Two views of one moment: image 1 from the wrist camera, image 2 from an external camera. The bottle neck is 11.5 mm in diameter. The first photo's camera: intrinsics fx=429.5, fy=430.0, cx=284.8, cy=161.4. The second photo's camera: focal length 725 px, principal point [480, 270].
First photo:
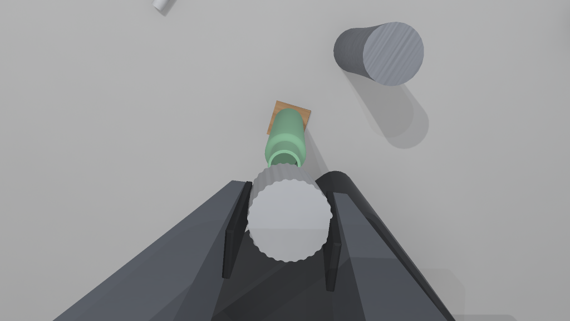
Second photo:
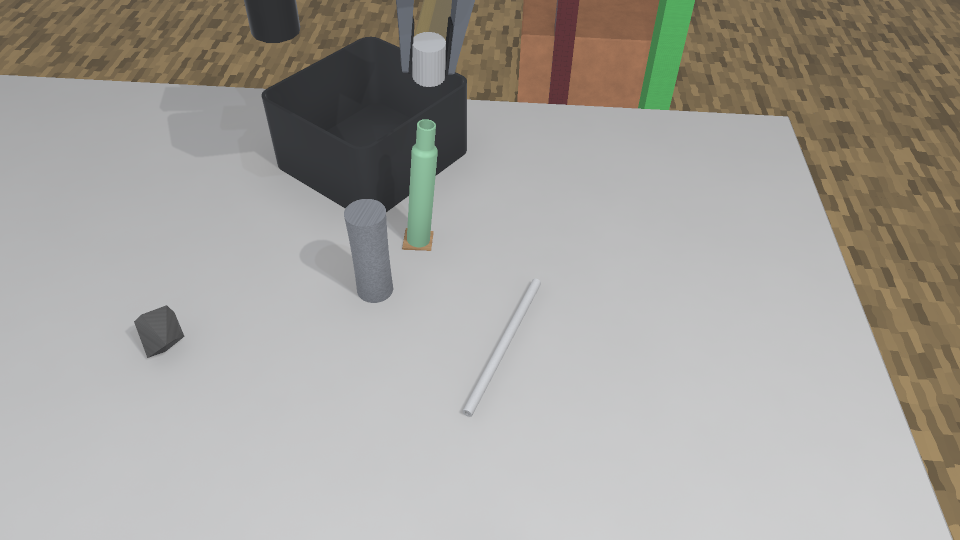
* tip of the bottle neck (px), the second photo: [426, 124]

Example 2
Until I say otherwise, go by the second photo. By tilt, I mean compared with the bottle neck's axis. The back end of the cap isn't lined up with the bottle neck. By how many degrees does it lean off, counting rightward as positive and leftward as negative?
-3°

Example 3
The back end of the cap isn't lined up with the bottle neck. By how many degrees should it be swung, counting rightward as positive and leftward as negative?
+3°
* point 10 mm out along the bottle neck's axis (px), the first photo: [283, 174]

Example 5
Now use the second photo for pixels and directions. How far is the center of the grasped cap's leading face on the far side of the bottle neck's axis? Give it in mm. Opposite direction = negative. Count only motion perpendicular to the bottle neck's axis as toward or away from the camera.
-0.3

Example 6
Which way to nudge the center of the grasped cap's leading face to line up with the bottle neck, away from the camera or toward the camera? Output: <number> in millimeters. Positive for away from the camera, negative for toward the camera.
0.3

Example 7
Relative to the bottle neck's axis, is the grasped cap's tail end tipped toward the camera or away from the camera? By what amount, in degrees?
toward, 7°

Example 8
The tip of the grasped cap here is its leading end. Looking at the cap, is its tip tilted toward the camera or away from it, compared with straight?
away
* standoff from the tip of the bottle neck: 33.5 mm
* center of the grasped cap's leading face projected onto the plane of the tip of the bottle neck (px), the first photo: [286, 165]
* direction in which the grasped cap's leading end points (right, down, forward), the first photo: [-0.06, -0.15, 0.99]
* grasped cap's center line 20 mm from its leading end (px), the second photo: [428, 47]
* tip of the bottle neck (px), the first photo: [284, 166]
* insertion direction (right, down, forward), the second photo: [-0.11, 0.69, 0.72]
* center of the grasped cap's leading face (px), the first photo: [283, 197]
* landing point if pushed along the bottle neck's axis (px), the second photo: [425, 124]
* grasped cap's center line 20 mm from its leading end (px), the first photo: [289, 217]
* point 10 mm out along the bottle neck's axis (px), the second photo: [427, 110]

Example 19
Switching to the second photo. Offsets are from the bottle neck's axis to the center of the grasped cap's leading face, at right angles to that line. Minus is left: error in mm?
-0.7 mm

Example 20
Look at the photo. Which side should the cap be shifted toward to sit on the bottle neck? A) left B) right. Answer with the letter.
B
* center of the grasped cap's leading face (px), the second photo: [428, 76]
